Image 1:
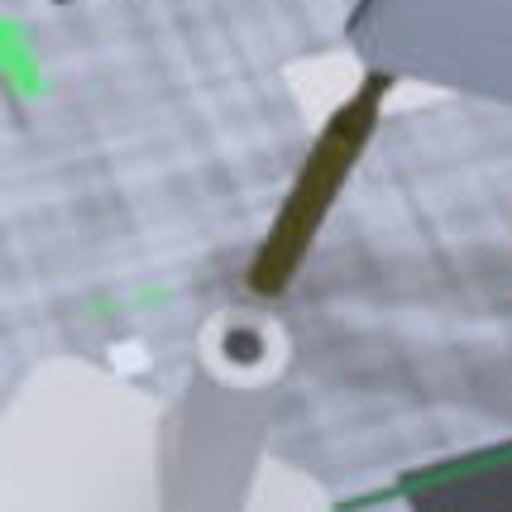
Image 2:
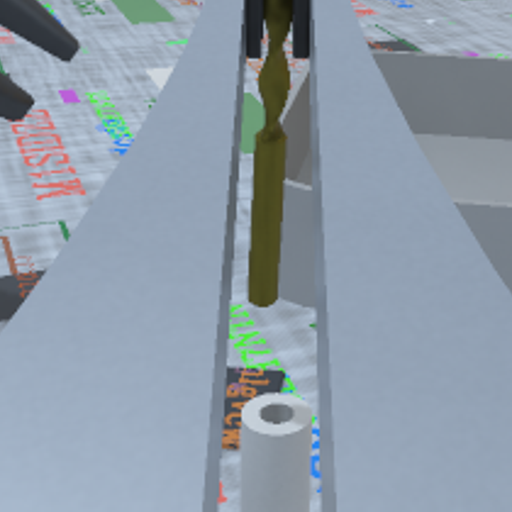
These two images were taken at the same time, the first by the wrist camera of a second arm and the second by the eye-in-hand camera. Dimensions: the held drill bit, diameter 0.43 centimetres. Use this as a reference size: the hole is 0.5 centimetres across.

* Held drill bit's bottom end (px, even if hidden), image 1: (264, 282)
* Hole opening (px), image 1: (243, 346)
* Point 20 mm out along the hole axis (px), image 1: (268, 249)
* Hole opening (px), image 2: (276, 413)
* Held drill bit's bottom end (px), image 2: (262, 299)
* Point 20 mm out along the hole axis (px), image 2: (279, 282)
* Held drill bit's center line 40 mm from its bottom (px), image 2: (276, 38)
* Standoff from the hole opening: 17 mm
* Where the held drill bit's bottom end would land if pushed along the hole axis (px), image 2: (260, 413)
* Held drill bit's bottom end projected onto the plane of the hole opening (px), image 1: (243, 365)
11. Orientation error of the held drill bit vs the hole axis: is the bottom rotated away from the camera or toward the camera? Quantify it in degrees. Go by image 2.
Away, 9°
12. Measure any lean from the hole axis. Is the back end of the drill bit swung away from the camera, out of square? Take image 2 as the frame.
No
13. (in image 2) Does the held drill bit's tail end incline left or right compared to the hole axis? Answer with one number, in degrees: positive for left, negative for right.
-2
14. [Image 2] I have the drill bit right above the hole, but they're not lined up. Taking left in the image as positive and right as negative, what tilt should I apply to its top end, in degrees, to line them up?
2°
